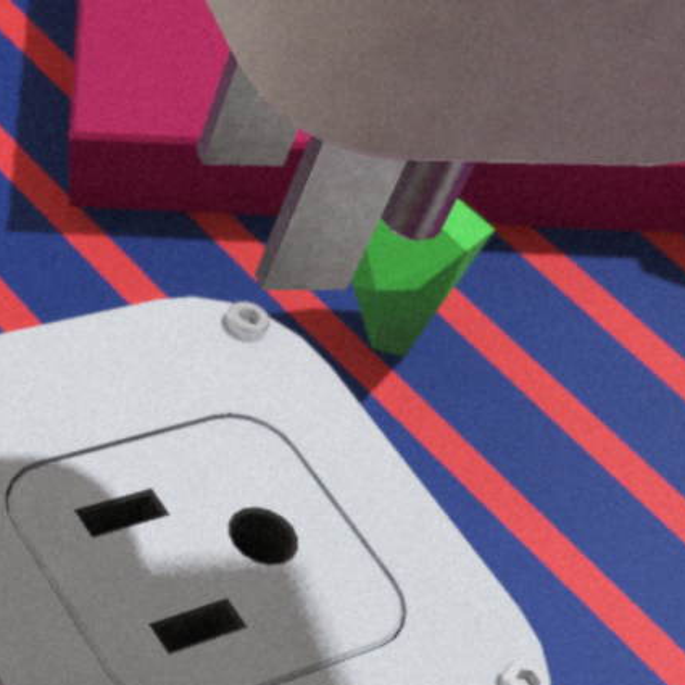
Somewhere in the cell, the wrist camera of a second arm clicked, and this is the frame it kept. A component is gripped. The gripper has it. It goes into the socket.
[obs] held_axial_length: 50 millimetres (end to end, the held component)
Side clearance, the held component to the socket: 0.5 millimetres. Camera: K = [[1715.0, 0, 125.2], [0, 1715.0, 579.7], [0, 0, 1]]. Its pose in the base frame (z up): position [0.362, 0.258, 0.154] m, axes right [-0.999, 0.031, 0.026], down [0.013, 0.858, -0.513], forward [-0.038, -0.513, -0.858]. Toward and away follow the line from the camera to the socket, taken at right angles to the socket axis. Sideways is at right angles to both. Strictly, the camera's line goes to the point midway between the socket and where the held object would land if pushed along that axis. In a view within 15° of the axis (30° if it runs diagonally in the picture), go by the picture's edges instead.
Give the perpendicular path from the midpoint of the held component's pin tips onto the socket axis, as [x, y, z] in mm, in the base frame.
[-2.1, 0.3, -0.5]
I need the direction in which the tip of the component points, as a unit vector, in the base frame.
[0.23, 0.14, -0.96]
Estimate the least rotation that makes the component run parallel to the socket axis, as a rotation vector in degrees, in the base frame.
[-1, 0, 0]
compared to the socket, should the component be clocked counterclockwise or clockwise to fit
counterclockwise
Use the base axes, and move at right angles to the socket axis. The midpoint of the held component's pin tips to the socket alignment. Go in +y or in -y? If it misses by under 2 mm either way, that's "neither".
neither
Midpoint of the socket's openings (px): (209, 552)
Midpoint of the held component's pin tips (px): (334, 222)
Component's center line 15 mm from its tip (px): (415, 37)
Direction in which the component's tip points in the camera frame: [-0.25, 0.62, 0.75]
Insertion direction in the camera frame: [-0.26, 0.61, 0.75]
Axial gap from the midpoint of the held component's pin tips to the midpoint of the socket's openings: 36.4 mm
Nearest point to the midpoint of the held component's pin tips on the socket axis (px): (362, 229)
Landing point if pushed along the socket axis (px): (185, 547)
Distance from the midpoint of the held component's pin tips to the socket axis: 2.1 mm
